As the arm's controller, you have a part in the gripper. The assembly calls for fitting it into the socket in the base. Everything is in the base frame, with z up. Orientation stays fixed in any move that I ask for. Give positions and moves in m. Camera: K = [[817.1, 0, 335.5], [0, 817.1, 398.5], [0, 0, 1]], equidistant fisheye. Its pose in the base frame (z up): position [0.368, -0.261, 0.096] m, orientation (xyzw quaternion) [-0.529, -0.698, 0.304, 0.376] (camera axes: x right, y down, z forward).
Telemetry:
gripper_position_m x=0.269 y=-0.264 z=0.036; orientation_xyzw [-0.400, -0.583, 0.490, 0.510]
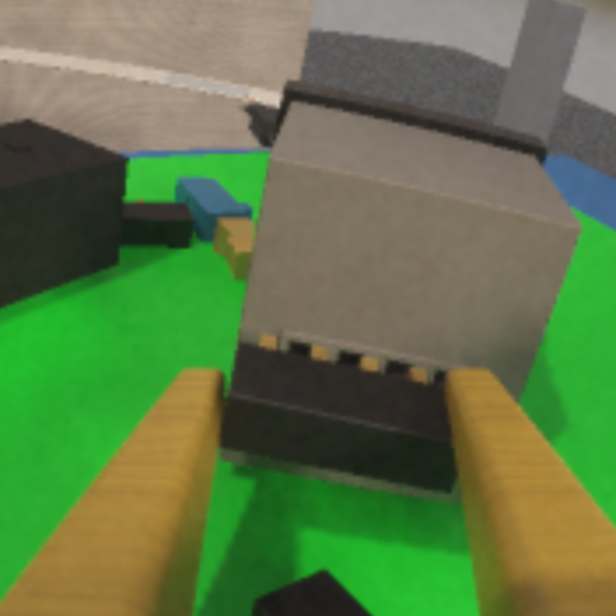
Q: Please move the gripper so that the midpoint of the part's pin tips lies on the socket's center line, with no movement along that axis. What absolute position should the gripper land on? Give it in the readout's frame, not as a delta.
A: x=0.268 y=-0.259 z=0.034
